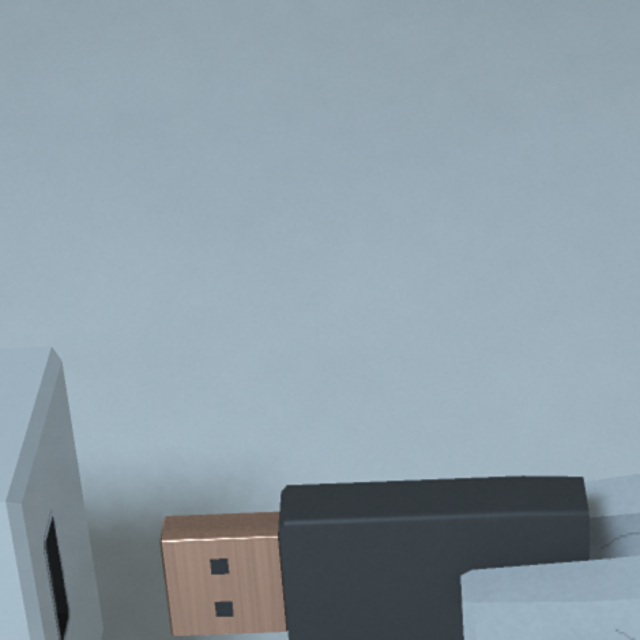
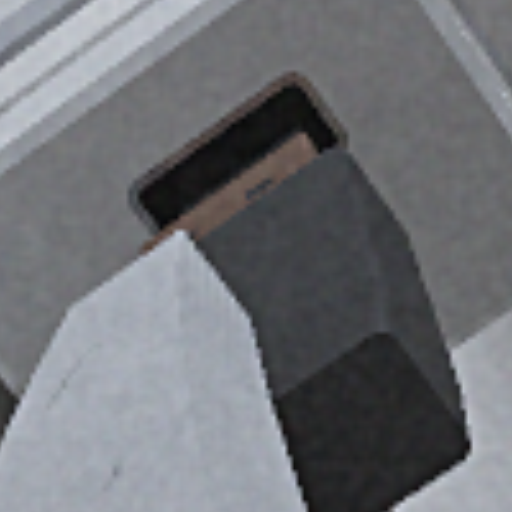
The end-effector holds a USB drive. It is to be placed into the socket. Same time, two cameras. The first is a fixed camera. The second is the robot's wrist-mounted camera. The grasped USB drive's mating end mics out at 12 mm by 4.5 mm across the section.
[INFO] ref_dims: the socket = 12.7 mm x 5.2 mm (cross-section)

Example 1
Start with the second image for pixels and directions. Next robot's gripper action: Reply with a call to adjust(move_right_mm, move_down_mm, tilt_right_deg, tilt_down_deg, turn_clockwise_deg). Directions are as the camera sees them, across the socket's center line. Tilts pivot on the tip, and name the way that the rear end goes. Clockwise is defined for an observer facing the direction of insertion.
adjust(0.1, -0.2, 0, 0, 0)
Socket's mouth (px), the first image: [57, 580]
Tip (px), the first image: [167, 576]
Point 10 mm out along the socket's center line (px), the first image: [155, 575]
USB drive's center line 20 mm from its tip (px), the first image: [364, 568]
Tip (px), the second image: [241, 219]
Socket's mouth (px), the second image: [237, 169]
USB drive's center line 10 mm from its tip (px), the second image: [246, 268]
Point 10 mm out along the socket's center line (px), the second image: [242, 210]
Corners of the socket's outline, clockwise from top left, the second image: [133, 194], [295, 78], [342, 144], [181, 257]
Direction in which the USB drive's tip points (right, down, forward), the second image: [-0.03, -0.38, 0.93]
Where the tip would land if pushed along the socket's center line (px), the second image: [236, 172]
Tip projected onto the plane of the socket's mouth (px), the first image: [57, 581]
